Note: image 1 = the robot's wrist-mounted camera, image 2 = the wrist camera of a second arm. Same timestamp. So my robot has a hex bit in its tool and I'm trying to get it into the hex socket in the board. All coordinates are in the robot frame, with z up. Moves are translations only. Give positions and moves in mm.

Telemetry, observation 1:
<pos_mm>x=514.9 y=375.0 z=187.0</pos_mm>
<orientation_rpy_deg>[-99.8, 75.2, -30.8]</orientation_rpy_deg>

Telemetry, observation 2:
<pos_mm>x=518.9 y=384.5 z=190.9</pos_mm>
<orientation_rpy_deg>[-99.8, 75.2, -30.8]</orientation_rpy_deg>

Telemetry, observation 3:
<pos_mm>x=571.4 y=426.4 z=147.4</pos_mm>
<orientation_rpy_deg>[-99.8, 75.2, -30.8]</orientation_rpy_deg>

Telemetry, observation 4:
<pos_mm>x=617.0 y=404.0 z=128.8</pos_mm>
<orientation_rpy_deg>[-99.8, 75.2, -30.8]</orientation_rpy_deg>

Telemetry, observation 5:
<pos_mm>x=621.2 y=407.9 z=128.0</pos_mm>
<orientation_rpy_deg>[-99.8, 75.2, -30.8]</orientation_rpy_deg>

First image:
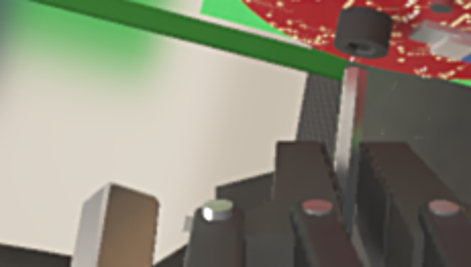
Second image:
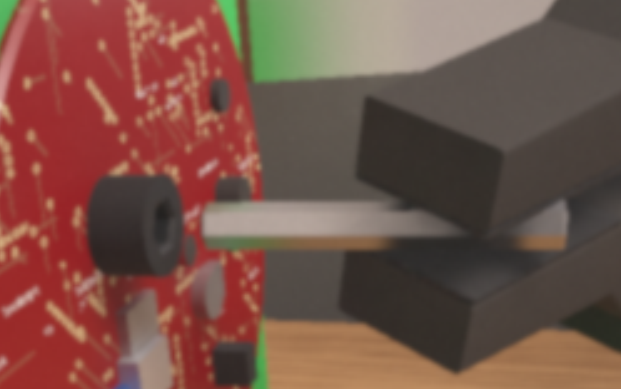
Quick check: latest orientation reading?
[-99.8, 75.2, -30.8]
